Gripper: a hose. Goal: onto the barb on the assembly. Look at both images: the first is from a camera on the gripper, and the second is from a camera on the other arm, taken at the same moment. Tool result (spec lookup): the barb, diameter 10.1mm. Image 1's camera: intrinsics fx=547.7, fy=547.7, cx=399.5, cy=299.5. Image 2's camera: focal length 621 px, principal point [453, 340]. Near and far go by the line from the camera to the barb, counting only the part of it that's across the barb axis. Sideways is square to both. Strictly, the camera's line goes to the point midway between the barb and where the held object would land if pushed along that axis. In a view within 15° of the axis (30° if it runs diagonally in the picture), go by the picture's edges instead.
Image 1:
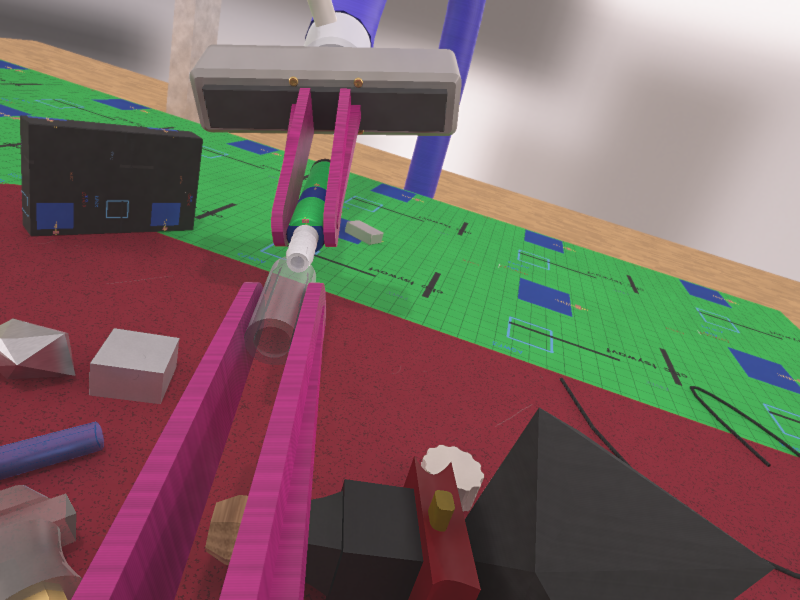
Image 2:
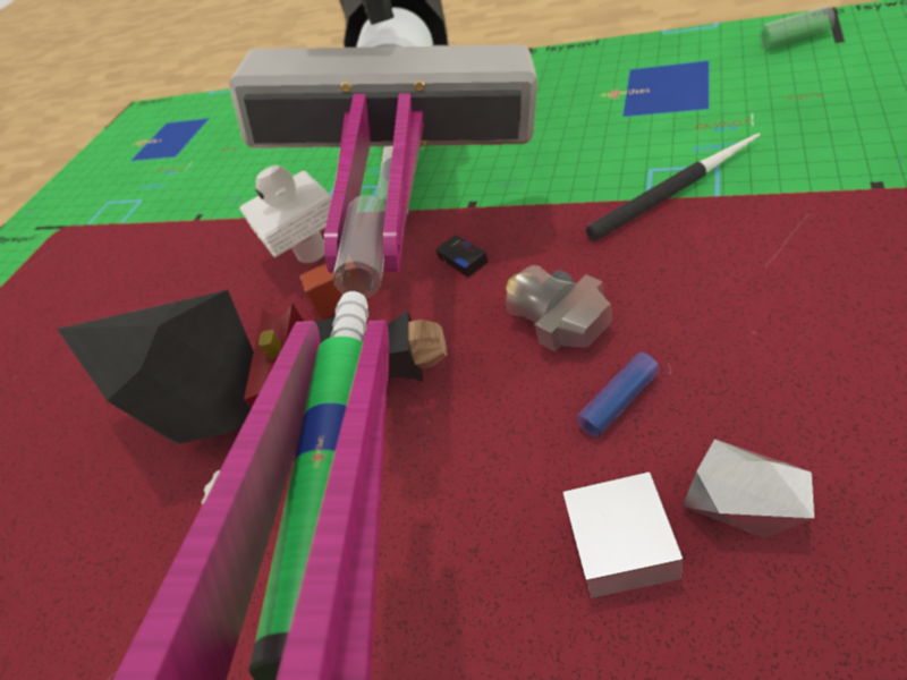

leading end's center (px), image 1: [293, 276]
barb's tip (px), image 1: [297, 262]
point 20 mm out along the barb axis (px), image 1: [289, 289]
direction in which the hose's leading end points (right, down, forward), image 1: [-0.02, -0.50, 0.87]
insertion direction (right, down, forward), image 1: [-0.02, -0.50, 0.87]
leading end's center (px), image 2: [357, 280]
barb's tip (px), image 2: [353, 301]
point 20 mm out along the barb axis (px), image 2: [360, 263]
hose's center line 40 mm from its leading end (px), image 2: [368, 214]
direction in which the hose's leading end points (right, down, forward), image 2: [0.01, 0.69, -0.73]
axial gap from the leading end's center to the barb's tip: 11 mm
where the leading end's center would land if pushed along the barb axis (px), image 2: [353, 301]
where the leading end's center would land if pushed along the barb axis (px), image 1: [297, 262]
